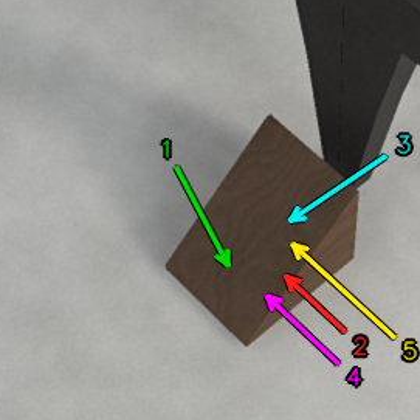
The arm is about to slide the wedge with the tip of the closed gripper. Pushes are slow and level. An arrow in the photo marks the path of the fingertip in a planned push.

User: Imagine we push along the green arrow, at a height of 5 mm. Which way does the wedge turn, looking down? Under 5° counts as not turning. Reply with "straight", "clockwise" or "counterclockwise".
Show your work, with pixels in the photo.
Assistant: The push goes from (176, 168) to (227, 264).
In the photo, it goes mostly down.
The center of mass is at (274, 229). Projected to the push's height, it's at (275, 244).
The push's line passes left of the center of mass.
Pushing down, left of the center of mass, turns it counterclockwise.
Answer: counterclockwise
